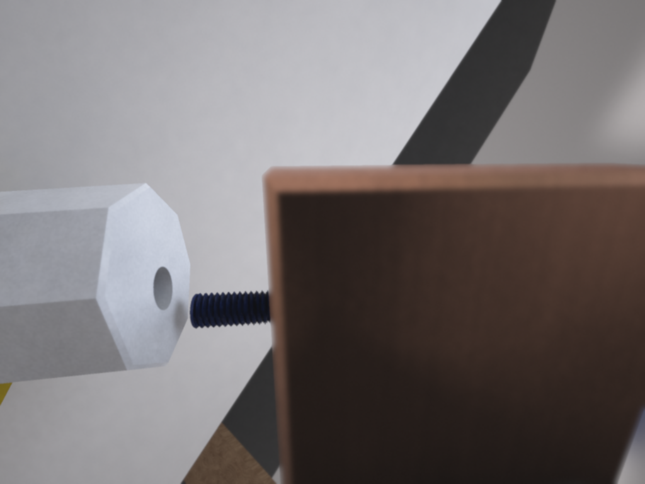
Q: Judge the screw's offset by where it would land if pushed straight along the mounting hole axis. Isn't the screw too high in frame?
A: No
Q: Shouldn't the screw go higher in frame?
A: Yes
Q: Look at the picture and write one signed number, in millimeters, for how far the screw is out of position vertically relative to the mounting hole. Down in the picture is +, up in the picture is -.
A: +8.1 mm
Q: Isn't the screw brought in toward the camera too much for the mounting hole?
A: No
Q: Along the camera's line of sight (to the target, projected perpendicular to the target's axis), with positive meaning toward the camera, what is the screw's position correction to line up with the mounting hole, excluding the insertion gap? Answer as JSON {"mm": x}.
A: {"mm": 11.0}
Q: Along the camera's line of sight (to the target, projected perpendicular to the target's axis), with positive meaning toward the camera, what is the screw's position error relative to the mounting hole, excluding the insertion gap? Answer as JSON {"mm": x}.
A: {"mm": -11.0}
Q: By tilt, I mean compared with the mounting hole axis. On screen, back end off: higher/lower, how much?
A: Lower, 2°
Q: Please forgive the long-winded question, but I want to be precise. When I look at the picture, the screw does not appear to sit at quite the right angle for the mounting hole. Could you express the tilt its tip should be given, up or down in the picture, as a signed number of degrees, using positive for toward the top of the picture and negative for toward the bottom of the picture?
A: -2°
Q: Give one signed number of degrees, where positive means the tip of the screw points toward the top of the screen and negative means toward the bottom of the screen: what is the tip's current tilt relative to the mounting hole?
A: 2
